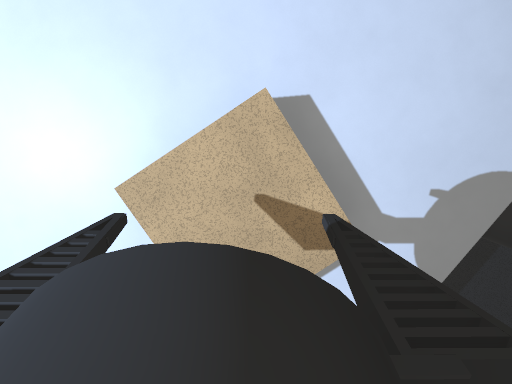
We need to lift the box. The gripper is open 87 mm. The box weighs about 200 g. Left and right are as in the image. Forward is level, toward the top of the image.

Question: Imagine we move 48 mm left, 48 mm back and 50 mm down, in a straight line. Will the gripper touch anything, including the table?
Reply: No.

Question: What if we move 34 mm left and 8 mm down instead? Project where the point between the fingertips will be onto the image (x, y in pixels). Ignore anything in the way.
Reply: (153, 215)

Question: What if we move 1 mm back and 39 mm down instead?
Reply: (230, 206)

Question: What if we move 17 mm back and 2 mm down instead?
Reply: (226, 254)

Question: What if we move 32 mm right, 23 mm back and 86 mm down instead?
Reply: (278, 224)

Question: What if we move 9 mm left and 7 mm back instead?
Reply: (206, 233)

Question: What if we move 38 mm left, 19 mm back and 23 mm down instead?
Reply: (155, 246)

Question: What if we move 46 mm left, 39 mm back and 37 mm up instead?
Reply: (89, 349)

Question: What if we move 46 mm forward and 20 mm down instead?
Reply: (227, 116)
